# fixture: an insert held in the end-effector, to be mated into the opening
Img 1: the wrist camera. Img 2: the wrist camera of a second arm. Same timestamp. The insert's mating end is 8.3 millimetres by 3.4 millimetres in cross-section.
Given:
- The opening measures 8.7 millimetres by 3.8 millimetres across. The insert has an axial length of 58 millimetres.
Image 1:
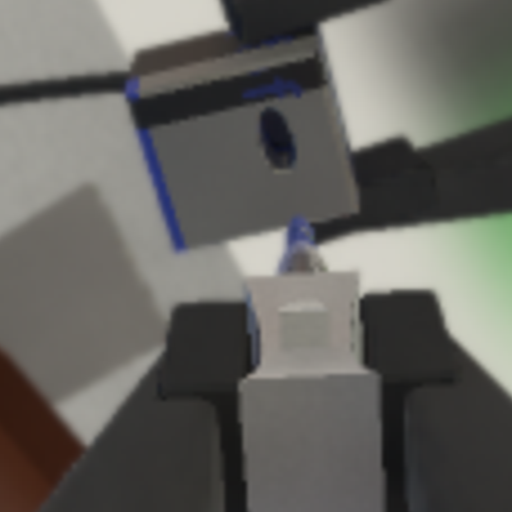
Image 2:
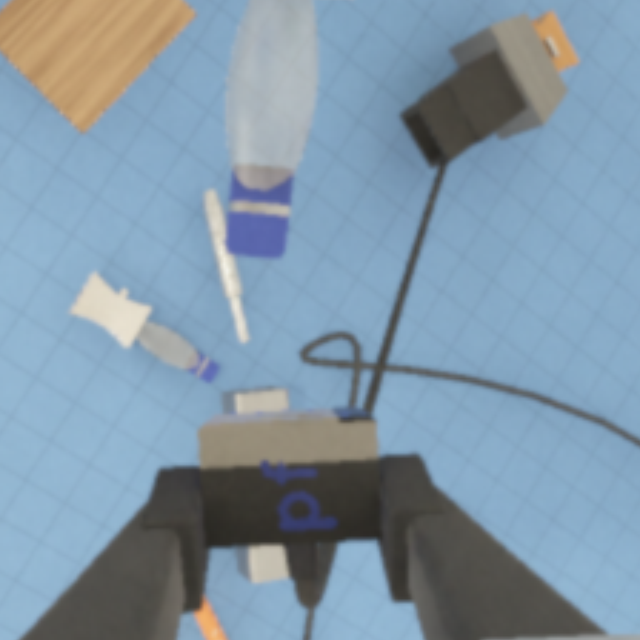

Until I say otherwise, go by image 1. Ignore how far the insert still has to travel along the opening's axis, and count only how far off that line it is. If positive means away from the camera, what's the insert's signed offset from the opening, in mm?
+4 mm
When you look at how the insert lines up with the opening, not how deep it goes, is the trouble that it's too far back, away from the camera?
Yes
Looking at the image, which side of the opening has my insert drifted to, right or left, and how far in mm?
Right, 3 mm
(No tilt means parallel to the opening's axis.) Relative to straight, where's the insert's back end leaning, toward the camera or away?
It's leaning toward the camera.
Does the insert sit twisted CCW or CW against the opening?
It sits twisted 11° CW.
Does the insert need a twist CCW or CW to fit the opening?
It needs an 11° twist CCW.
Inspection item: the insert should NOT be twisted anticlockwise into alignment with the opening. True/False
False
